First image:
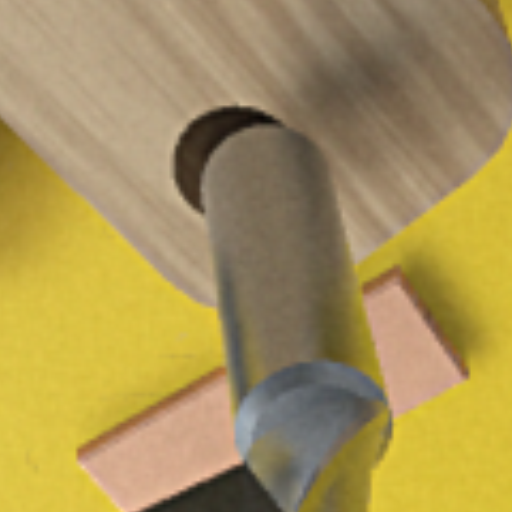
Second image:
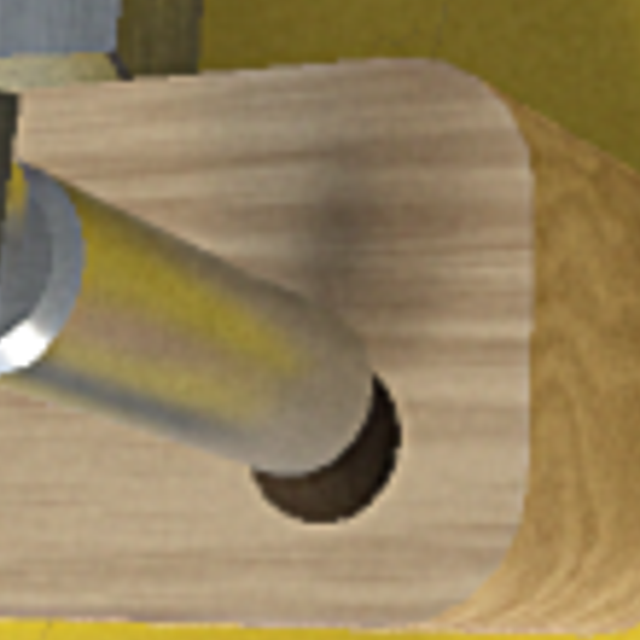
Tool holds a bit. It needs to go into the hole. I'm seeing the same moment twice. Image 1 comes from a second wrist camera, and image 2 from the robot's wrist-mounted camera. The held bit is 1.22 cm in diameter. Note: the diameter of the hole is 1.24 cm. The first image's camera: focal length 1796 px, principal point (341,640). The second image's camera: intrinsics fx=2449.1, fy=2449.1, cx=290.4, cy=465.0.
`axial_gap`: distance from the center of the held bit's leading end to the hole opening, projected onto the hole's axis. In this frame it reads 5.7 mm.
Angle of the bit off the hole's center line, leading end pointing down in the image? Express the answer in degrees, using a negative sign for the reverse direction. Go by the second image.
4
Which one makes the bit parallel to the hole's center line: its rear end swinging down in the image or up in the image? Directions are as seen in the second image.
Down
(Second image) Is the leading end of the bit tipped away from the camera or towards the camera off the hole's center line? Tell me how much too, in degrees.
1° away
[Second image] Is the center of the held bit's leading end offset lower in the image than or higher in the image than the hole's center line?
Higher
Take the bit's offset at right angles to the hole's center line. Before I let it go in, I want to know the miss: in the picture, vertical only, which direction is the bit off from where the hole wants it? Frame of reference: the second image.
Up
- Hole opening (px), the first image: (236,166)
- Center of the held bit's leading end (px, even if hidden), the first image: (265,181)
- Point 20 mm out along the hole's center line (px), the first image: (239,271)
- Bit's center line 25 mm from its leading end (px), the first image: (292,317)
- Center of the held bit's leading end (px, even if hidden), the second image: (298,391)
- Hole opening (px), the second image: (322,438)
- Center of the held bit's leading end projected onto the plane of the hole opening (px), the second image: (332,399)
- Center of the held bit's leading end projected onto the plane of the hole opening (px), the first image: (264,153)
